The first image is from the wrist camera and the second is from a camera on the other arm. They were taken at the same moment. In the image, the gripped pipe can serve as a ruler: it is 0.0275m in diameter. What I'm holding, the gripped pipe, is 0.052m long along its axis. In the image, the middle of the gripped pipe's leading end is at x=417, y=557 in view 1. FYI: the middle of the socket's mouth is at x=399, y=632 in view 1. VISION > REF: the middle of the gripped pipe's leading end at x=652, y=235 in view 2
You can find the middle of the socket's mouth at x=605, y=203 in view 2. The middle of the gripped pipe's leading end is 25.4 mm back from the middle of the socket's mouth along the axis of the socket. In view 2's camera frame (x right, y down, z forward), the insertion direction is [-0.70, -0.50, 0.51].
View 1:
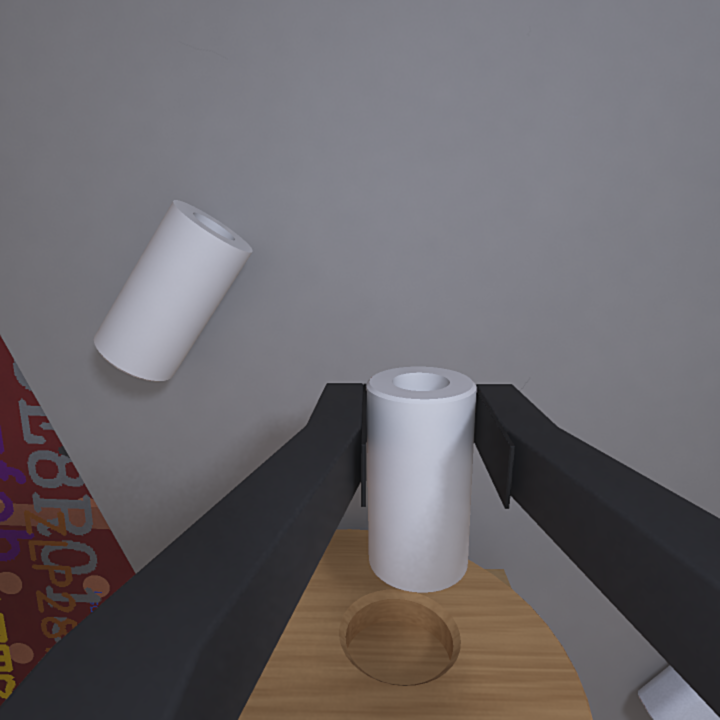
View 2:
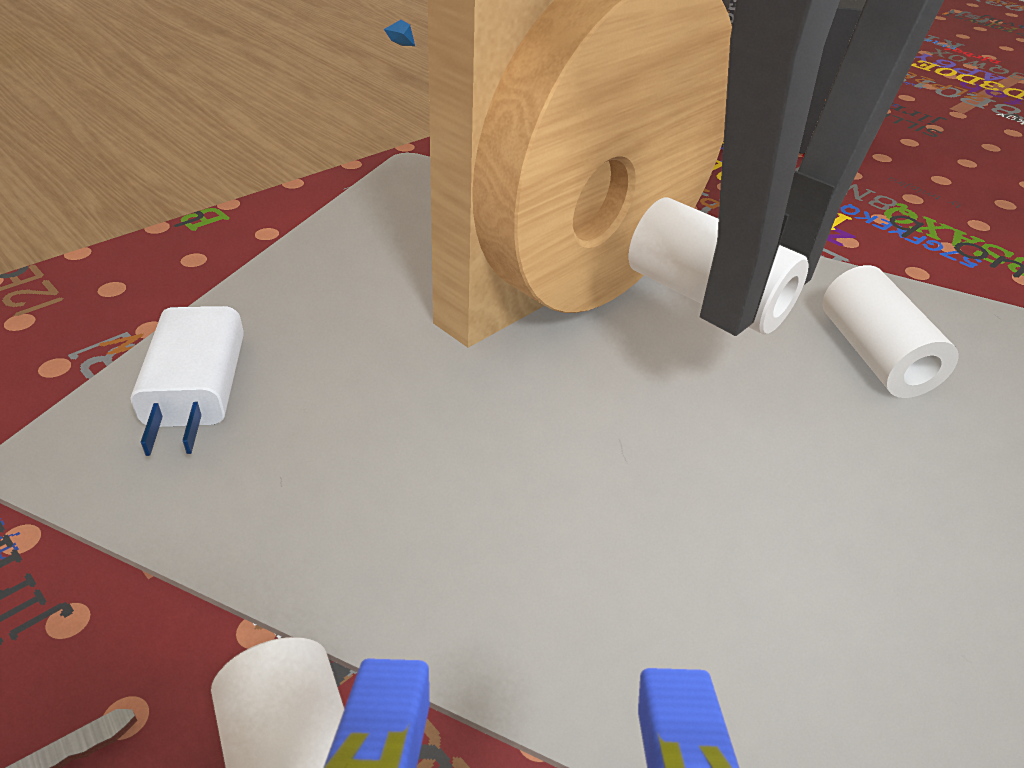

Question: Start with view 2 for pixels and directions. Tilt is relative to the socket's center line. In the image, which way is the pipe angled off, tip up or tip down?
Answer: Tip down
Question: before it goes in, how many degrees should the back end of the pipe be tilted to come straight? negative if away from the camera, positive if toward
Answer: +2°
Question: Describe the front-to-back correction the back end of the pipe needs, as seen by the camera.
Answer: Leaning toward the camera
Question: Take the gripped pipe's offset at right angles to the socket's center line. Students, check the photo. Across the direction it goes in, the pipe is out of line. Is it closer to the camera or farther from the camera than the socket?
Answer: Closer
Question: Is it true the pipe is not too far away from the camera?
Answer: Yes
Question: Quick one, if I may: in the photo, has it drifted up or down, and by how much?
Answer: Down, 2.5 mm
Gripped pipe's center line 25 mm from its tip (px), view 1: x=419, y=477
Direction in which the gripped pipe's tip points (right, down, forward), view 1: [0.02, 0.96, 0.28]
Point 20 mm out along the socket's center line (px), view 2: x=647, y=224
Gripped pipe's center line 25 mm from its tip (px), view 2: x=713, y=263
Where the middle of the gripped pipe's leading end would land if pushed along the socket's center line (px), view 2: x=597, y=207
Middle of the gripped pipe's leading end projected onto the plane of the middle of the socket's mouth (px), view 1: x=413, y=631
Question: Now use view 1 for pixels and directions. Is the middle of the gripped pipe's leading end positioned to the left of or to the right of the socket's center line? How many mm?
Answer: 4.0 mm right
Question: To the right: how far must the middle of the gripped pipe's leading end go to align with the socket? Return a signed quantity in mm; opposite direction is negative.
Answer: -4.0
